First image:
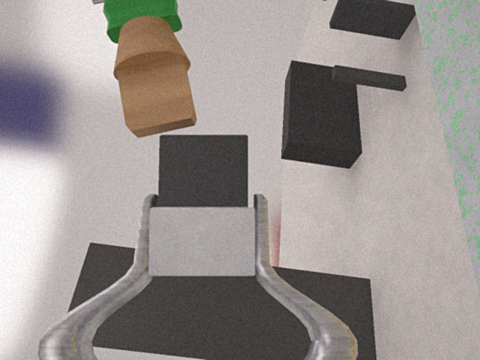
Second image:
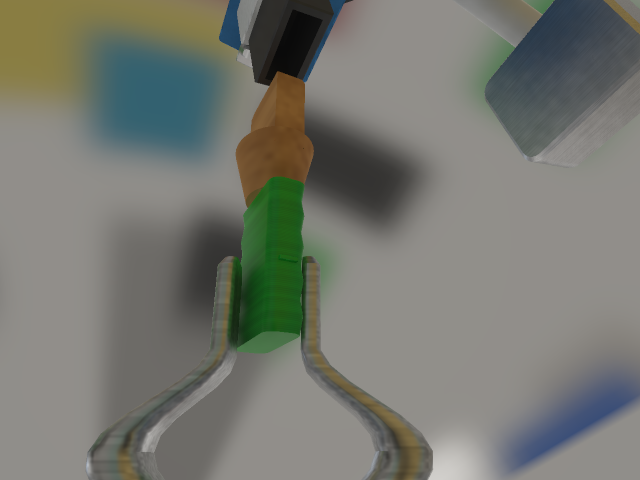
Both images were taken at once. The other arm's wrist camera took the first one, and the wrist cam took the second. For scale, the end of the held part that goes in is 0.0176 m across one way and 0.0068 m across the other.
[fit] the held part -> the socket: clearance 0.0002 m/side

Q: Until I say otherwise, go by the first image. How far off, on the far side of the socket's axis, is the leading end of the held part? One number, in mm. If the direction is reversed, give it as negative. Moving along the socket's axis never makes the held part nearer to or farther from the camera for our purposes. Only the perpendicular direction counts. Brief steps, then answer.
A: The first image: leading end at (163, 128), socket at (206, 139)
The second image: leading end at (277, 97), socket at (292, 50)
Let g be the gap along the axis, d the offset away from the first image's camera, and s the offset to the right in the first image
s ≈ -11.0 mm
In the first image it looks 2.6 mm out along the axis: 0.98 g - 0.21 d - 0.01 s = 2.6
In the second image it looks -6.4 mm across the axis (right is positive): -0.91 d + 0.43 s = -6.4
Solving: g = 2.9 mm, d = 1.8 mm
Answer: 1.8
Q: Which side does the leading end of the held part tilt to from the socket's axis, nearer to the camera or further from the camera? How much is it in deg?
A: nearer, 7°
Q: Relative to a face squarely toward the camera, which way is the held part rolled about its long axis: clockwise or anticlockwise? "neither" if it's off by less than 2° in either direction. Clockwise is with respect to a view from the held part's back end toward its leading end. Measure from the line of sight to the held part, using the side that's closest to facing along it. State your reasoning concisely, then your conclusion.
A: Across its leading end, its midline runs from (134, 134) to (193, 121)
Square to the camera, that would run from (133, 132) to (193, 123)
So it's rolled about 10° clockwise
Answer: clockwise
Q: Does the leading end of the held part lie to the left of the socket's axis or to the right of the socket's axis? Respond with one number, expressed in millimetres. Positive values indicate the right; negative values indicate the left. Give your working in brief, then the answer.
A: Leading end at (163, 128), socket at (206, 139)
Gap along the axis ≈ 2.9 mm
Pushed straight in, it lands at (163, 139)
Its miss has a component of 42.5 px to the left
Scale that way ≈ 3.85 px/mm
Offset = 42.5 / 3.85 = 11.0 mm
Answer: -11.0
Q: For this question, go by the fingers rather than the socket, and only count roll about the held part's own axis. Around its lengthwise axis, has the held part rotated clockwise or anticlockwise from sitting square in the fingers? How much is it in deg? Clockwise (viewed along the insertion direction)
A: clockwise, 26°
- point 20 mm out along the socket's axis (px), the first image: (206, 65)
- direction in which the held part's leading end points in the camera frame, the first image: [0.22, 0.96, -0.18]
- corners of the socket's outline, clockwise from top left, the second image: (292, 9), (323, 19), (292, 86), (265, 78)
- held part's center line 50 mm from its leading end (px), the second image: (267, 292)
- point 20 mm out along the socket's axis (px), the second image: (306, 107)
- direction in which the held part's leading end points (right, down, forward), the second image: [0.00, -0.90, 0.43]
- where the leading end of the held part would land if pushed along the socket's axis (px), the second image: (275, 89)
